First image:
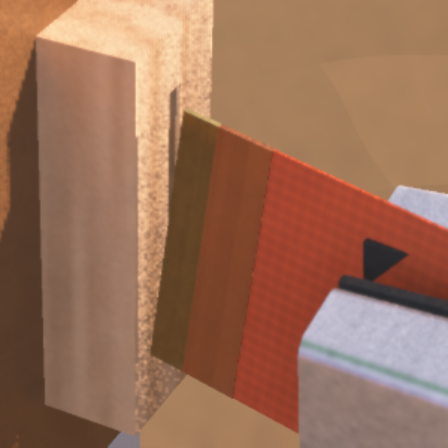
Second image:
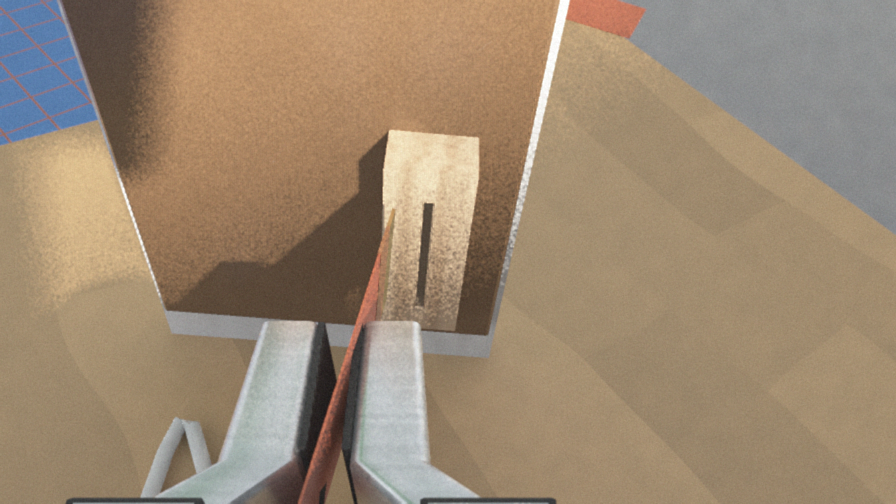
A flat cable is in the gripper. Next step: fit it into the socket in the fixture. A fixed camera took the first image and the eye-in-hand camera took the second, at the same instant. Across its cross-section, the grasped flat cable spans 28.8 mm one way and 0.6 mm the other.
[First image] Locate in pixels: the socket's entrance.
[173, 219]

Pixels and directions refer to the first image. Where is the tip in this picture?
[167, 235]

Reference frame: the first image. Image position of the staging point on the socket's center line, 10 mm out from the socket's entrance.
[263, 246]

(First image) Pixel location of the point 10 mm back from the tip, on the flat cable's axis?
[253, 278]

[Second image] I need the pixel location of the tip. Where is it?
[389, 258]

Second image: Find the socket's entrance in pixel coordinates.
[423, 259]

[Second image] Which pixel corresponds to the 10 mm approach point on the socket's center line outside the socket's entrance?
[420, 300]

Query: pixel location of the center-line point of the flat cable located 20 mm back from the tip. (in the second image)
[361, 349]

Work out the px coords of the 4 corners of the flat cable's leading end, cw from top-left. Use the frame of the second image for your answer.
[392, 210], [395, 211], [386, 298], [383, 297]

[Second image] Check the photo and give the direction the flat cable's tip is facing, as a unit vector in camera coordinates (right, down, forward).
[0.19, -0.77, 0.61]

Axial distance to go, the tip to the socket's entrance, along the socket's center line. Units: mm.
2.7 mm

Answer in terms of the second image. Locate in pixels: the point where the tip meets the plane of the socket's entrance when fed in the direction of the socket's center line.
[390, 247]

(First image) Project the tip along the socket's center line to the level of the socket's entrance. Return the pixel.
[143, 228]

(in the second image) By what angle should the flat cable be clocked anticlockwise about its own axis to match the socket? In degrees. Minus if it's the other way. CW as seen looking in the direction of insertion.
+3

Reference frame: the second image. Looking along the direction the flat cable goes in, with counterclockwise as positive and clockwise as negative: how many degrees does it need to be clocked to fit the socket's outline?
3°

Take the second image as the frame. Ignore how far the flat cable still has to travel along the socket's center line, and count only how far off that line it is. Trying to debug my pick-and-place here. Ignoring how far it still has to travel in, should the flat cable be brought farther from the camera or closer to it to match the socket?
Farther

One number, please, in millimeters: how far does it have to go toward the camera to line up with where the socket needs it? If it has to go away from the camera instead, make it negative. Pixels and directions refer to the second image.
-2.6 mm

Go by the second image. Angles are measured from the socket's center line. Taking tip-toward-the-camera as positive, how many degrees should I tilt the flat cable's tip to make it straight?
-5 degrees

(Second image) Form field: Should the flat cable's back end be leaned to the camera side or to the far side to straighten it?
The back end should be leaned 5° to the camera side.

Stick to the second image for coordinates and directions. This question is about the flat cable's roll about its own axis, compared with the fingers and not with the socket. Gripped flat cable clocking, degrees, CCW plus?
-7°

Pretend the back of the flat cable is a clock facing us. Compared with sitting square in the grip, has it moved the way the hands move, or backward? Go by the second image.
It has moved the way the hands move, 7°.

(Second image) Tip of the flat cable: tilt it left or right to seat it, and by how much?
Left by 8°

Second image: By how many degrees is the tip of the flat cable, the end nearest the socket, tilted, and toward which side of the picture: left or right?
8° to the right

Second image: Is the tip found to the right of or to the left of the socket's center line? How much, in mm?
Left, 6.6 mm

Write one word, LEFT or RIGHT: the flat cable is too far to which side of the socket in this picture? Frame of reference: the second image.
LEFT
